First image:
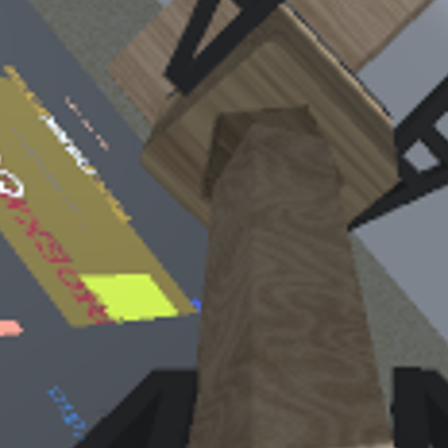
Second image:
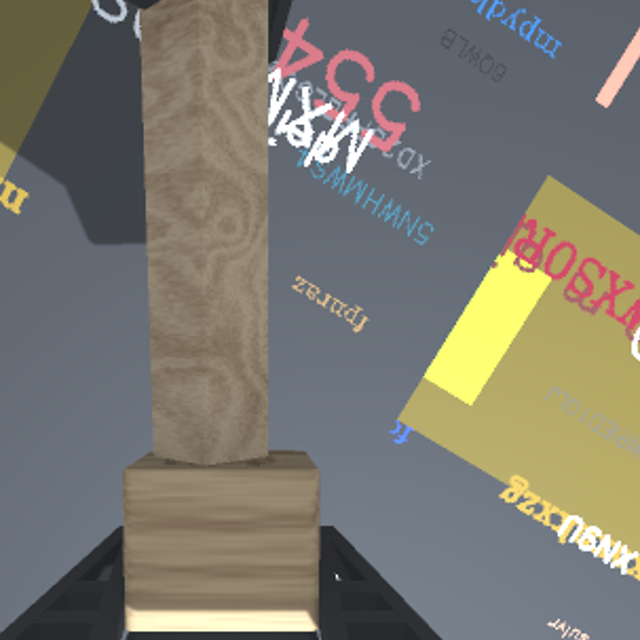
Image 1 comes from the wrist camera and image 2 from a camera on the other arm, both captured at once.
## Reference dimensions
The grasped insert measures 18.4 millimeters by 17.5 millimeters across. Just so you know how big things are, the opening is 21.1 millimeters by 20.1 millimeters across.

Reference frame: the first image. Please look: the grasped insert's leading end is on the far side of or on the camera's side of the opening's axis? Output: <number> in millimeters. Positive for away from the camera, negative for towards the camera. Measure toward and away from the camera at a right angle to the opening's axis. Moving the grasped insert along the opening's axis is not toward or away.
1.2
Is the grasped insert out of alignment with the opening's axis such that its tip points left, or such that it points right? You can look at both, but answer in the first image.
left
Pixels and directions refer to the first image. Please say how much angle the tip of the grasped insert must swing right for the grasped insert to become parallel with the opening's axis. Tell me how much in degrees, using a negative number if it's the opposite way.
3.5
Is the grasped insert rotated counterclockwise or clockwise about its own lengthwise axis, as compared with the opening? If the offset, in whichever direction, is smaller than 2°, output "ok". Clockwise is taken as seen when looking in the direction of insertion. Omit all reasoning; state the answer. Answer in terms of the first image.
clockwise
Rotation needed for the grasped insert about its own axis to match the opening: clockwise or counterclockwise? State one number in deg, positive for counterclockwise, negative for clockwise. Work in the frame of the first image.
19.9
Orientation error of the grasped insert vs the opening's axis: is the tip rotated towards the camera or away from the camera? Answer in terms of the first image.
away
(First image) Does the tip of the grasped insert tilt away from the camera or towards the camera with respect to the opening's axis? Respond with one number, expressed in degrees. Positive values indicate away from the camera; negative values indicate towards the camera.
3.9
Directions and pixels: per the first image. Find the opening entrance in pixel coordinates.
(269, 169)
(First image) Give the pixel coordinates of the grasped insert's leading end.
(278, 181)
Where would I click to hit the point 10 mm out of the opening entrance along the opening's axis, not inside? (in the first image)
(265, 195)
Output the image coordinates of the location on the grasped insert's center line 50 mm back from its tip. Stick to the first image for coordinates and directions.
(288, 330)
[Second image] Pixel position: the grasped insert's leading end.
(212, 452)
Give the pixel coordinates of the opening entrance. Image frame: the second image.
(224, 458)
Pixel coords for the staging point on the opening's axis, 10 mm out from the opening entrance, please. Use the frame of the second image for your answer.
(224, 398)
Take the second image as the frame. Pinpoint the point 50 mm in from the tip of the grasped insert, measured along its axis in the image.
(207, 128)
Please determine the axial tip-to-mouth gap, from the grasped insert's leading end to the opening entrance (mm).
1.0 mm
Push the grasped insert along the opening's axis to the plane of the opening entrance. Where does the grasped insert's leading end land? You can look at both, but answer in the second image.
(212, 458)
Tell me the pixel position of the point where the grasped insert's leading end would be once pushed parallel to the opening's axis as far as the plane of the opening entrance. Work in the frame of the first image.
(279, 178)
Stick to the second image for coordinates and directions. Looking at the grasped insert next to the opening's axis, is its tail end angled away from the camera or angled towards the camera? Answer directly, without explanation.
towards
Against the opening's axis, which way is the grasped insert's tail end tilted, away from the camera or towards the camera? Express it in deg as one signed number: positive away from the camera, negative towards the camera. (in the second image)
-5.2
